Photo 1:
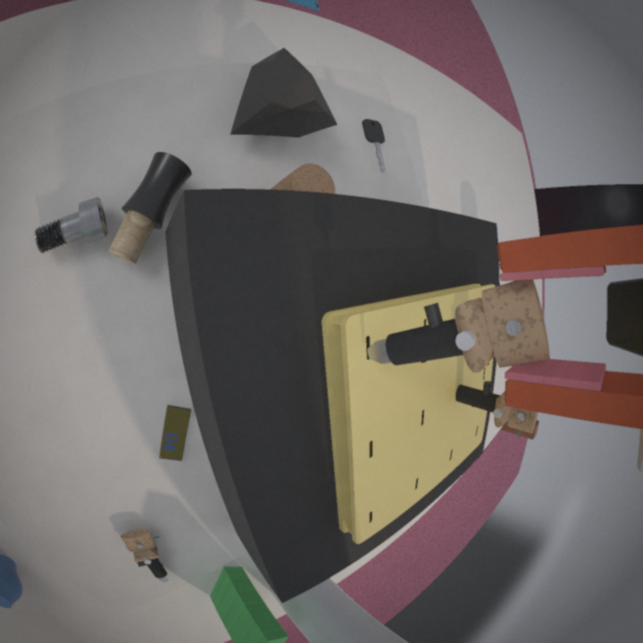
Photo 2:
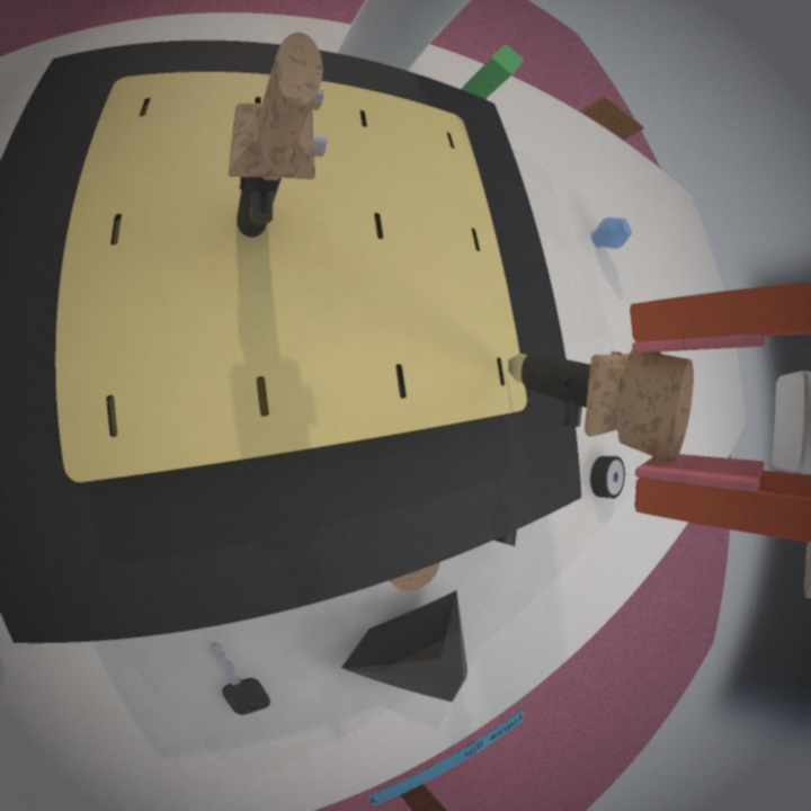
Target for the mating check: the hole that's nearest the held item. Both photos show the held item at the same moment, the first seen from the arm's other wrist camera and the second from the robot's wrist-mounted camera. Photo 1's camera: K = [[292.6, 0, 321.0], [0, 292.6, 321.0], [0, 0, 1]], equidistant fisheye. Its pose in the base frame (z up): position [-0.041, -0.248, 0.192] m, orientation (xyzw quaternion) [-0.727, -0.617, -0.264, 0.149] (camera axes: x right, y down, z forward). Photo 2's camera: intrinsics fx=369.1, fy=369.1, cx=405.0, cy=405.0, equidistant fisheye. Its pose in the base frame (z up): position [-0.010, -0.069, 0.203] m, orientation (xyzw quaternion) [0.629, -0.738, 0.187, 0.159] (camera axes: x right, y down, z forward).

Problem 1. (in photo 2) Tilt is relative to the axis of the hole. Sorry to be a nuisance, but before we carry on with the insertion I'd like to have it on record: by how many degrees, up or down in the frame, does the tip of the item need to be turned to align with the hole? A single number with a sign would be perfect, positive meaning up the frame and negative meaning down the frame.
-16°
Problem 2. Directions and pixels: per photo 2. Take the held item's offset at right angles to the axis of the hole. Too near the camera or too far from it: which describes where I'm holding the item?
Too far from it.
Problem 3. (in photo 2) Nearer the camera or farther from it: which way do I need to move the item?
Nearer the camera.
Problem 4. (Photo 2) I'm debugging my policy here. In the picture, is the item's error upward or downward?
Upward
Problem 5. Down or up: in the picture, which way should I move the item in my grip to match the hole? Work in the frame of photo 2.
down
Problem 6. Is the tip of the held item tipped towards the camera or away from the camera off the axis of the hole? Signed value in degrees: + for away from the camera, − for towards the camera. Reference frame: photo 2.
10
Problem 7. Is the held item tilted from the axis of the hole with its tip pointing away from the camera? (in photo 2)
yes
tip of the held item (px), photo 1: (368, 354)
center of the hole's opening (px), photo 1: (368, 347)
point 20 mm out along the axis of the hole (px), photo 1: (403, 356)
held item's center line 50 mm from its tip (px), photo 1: (480, 332)
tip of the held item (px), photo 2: (508, 365)
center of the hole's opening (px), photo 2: (500, 371)
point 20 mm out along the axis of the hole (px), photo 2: (540, 362)
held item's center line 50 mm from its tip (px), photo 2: (616, 394)
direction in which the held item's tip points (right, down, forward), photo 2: [-0.36, -0.24, 0.90]
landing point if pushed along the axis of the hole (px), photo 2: (504, 366)
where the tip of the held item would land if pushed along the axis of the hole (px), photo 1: (364, 353)
